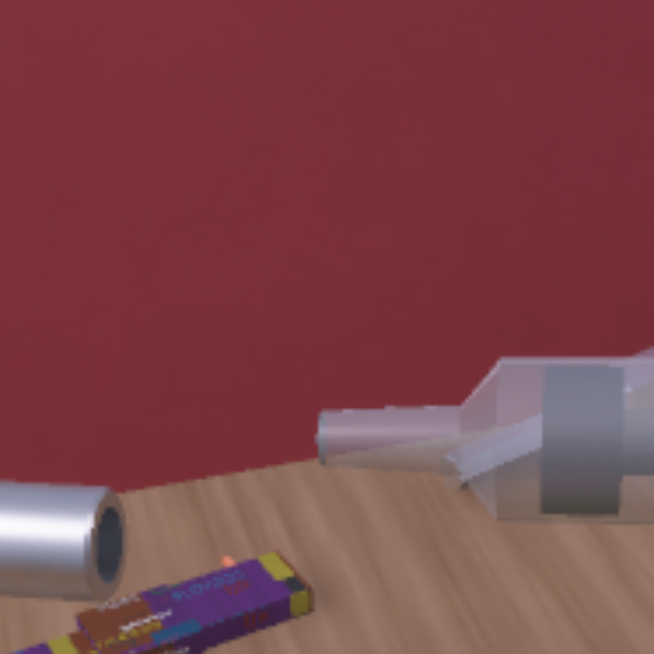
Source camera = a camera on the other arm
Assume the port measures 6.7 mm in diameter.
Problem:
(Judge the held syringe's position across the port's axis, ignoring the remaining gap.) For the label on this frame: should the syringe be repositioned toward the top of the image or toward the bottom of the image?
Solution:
Bottom
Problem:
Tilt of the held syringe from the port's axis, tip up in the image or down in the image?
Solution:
down
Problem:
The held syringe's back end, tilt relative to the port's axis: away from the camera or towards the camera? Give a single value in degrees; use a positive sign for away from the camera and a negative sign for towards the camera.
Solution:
1
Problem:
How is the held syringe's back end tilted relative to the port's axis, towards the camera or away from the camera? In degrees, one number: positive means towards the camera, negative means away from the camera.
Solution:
-1
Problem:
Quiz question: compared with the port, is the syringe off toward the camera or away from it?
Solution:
Toward it
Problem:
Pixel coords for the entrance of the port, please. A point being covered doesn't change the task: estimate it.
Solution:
[109, 545]
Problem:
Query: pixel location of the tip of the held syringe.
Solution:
[322, 438]
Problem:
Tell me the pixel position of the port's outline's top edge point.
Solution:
[110, 506]
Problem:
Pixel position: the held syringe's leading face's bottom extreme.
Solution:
[321, 466]
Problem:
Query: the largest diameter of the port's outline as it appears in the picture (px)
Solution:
77
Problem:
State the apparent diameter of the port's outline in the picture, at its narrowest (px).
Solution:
27
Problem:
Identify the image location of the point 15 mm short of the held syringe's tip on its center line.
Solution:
[510, 440]
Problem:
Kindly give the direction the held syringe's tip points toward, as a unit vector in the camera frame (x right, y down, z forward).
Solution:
[-0.99, -0.03, 0.13]
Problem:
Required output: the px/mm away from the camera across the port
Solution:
4.0
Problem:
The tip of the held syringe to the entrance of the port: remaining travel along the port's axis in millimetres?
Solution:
19.5 mm
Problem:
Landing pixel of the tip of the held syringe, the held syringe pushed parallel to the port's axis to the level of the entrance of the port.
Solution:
[88, 427]
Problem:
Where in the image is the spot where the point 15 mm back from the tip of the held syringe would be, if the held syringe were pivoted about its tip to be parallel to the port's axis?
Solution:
[509, 447]
